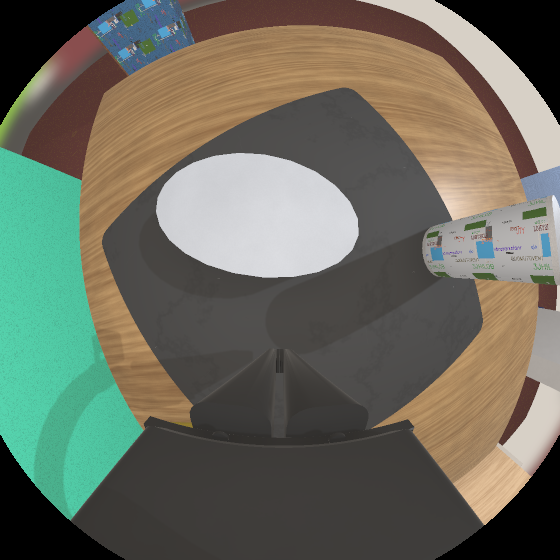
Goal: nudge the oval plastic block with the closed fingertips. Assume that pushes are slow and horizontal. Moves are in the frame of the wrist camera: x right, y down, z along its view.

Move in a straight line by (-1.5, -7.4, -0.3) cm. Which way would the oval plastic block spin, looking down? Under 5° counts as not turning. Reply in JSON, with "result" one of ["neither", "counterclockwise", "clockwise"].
{"result": "neither"}

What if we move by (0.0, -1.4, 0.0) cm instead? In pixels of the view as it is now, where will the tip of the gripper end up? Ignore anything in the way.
(279, 336)

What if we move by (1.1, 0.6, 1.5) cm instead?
(294, 353)

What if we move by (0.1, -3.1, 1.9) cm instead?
(281, 307)

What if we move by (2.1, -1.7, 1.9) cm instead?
(306, 324)

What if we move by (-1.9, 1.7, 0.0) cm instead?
(254, 374)
